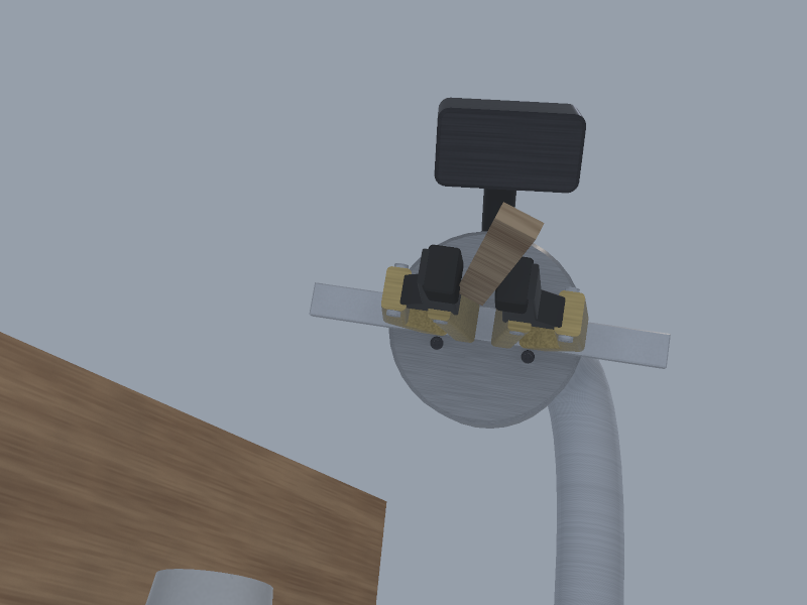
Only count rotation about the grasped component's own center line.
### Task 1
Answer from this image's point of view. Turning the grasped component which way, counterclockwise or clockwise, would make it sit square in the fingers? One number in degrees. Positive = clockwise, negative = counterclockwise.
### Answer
-19

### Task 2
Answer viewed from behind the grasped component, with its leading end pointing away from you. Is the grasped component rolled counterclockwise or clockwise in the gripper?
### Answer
Counterclockwise
